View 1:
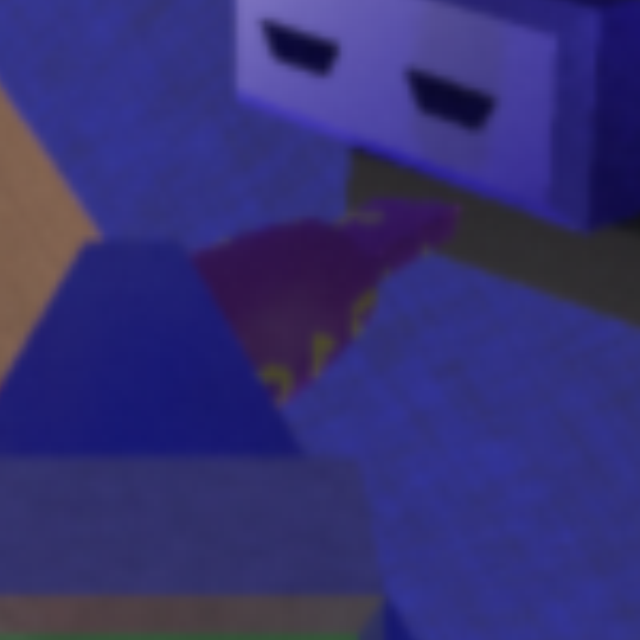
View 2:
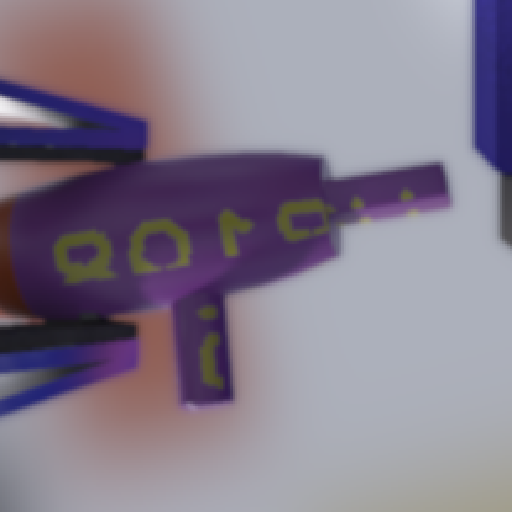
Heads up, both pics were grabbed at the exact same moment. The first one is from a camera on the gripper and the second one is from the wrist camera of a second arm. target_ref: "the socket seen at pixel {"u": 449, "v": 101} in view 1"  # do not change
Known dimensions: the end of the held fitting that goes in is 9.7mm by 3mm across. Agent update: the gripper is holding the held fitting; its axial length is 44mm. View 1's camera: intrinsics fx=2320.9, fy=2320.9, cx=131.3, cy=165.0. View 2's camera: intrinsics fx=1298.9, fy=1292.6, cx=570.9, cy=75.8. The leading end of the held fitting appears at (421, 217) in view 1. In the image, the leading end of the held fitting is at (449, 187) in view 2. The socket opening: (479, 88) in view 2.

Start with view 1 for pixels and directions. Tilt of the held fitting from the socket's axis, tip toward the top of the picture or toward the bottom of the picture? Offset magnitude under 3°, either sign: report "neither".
Up
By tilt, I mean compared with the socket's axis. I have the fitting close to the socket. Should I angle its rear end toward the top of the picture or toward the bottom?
Top
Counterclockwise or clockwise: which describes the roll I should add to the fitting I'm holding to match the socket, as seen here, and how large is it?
Clockwise, 12.8°.
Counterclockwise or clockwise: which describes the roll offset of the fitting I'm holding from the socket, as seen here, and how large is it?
Counterclockwise, 12.8°.
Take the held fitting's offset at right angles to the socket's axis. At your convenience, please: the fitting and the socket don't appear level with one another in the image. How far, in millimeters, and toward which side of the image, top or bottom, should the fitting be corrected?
Toward the top, 8.2 mm
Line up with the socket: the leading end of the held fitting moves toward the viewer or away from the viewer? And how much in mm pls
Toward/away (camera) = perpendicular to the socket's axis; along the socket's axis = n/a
Toward, 4.4 mm
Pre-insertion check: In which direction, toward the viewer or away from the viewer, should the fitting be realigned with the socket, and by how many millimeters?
Toward the viewer, 4.4 mm
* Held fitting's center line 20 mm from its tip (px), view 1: (247, 322)
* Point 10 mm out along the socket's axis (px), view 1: (359, 130)
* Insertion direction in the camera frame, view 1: [0.78, -0.24, 0.58]
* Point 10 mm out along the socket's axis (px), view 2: (373, 89)
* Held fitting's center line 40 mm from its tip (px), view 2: (15, 257)
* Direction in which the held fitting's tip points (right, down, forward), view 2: [0.99, -0.16, 0.07]
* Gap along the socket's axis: 2.9 mm
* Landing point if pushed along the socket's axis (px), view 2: (479, 186)
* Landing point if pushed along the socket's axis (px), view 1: (446, 208)
